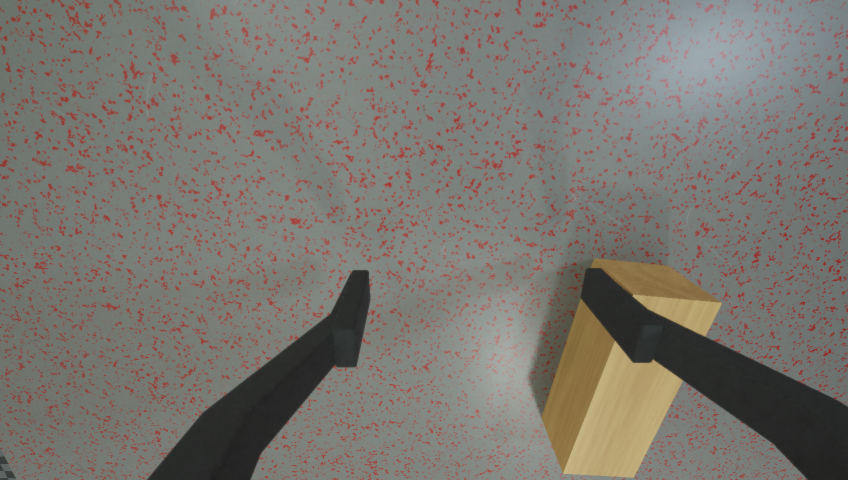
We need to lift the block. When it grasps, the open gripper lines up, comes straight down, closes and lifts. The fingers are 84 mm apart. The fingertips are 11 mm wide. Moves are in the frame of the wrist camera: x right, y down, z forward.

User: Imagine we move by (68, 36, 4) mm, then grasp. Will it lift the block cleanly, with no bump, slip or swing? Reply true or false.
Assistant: false
